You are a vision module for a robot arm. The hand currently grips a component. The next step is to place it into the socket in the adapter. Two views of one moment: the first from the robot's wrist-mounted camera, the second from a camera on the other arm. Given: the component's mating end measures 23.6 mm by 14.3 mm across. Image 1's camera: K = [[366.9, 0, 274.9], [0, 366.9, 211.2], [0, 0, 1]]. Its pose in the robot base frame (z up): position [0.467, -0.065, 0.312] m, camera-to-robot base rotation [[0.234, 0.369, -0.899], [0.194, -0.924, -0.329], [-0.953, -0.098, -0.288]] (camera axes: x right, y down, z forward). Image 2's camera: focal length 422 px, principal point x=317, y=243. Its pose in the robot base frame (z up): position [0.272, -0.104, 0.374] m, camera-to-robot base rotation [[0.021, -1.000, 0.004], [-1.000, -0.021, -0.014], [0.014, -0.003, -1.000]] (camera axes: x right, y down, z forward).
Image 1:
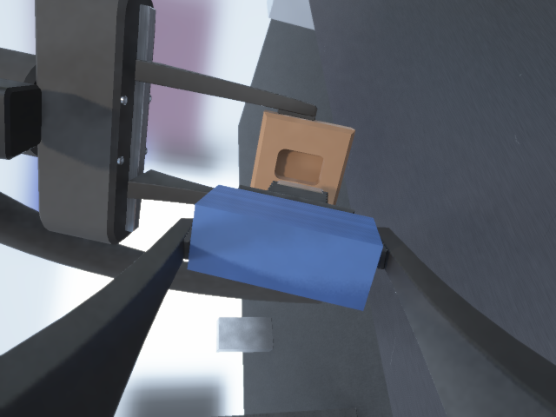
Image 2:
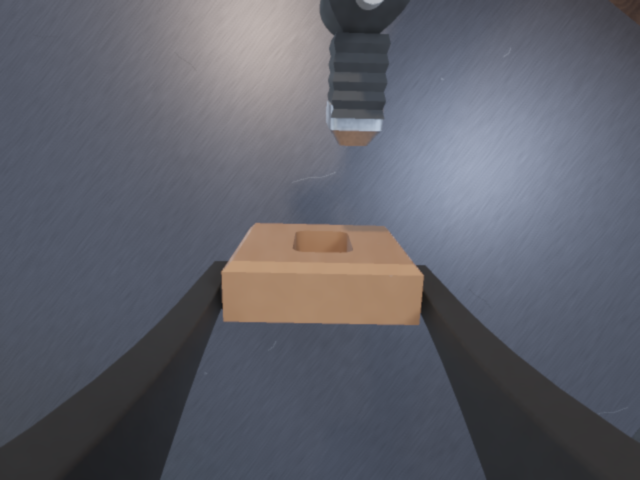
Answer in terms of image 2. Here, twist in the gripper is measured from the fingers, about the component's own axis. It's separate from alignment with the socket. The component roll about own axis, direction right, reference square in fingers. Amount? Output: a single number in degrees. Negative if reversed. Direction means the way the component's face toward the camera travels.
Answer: -8
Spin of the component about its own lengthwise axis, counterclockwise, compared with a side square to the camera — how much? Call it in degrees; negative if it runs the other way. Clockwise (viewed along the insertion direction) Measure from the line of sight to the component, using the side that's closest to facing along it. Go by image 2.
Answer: 6
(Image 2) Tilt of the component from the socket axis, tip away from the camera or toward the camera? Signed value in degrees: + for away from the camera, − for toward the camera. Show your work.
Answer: Tip at x=351, y=142
30 mm back along its center line: x=357, y=28
If it were straight, that would be at x=356, y=31
The difference has a component of 3.2 px toward the camera
At about 0.88 px/mm, that's 3.2 / 0.88 = 3.6 mm
Its rear end leans asin(3.6 / 30) = 7° that way, so its tip points away from the camera
Answer: 7
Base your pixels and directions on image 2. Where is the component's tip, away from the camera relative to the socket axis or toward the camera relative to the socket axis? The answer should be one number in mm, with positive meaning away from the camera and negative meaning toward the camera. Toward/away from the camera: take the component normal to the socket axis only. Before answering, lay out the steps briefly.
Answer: Image 2: tip at x=351, y=142, socket at x=322, y=240
Image 1: tip at x=298, y=195, socket at x=299, y=167
Let g be the gap along the axis, d the offset away from image 2's camera, and s the offset to the right in image 2
s ≈ 7.7 mm
In image 2 it looks 29.2 mm out along the axis: 0.97 g + 0.25 d - 0.01 s = 29.2
In image 1 it looks -3.0 mm across the axis (right is positive): 0.89 d - 0.45 s = -3.0
Solving: g = 30.0 mm, d = 0.5 mm
Answer: 0.5
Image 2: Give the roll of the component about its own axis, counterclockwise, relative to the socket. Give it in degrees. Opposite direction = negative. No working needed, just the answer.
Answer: 1
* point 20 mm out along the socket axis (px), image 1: x=301, y=175
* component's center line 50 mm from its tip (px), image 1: x=288, y=231
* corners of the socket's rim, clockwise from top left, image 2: x=295, y=230, x=347, y=231, x=354, y=253, x=291, y=251
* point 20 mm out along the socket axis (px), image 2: x=324, y=176
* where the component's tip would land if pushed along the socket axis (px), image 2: x=346, y=241
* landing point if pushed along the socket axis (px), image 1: x=296, y=180
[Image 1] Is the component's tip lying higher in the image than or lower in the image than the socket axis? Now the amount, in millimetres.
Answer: lower, 7.6 mm
